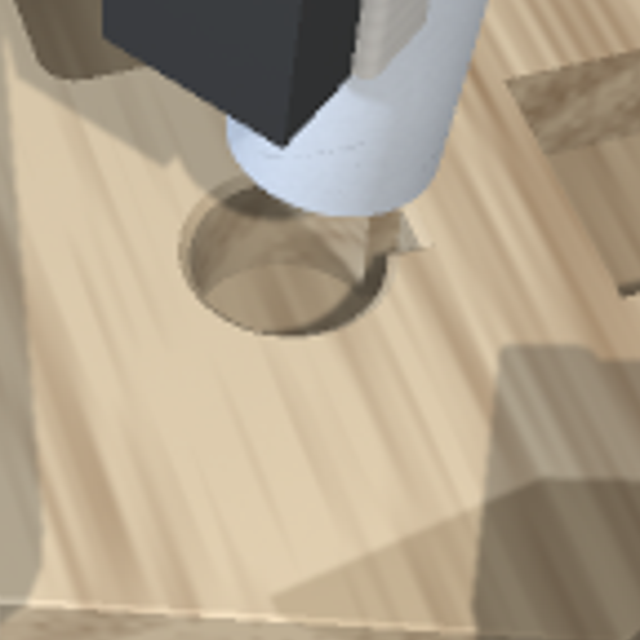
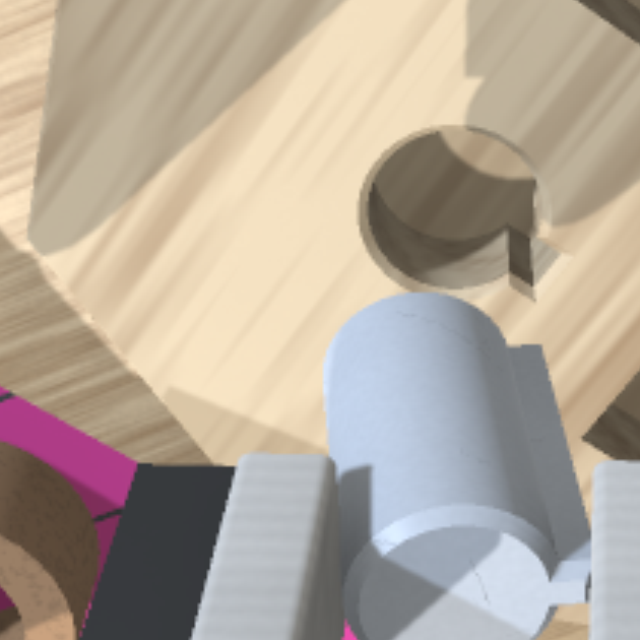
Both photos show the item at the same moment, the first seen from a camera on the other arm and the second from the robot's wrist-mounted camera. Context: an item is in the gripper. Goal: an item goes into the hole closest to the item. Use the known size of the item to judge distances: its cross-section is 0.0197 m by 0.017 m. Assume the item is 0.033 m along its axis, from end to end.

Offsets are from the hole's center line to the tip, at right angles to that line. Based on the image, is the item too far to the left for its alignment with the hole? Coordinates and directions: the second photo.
Yes

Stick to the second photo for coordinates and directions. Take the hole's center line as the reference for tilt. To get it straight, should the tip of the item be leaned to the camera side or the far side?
Lean it 4.0° to the far side.

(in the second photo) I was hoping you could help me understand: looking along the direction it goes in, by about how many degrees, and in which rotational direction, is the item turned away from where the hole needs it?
35.9° counterclockwise

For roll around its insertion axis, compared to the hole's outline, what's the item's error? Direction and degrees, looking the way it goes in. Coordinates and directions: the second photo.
Counterclockwise 35.9°

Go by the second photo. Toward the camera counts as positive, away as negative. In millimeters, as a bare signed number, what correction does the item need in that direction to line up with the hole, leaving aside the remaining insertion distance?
6

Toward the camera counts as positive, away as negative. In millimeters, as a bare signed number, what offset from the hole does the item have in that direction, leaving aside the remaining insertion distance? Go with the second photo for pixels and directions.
-6

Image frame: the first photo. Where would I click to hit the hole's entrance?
(289, 250)

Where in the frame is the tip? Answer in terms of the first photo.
(331, 147)

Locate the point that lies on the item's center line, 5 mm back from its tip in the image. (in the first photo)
(342, 102)

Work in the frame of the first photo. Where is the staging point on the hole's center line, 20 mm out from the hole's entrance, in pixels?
(298, 92)

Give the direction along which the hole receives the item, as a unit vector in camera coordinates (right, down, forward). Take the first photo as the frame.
[-0.08, 0.64, 0.77]

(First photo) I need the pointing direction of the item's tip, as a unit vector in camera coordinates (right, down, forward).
[-0.20, 0.66, 0.72]

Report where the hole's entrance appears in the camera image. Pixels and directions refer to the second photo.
(455, 215)

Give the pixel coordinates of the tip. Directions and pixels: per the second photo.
(416, 365)

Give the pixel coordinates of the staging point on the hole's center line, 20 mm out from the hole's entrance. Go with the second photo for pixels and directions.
(454, 308)

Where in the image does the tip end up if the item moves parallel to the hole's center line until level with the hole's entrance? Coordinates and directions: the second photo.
(420, 266)

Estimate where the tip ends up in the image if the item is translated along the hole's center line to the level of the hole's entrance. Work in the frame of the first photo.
(319, 306)
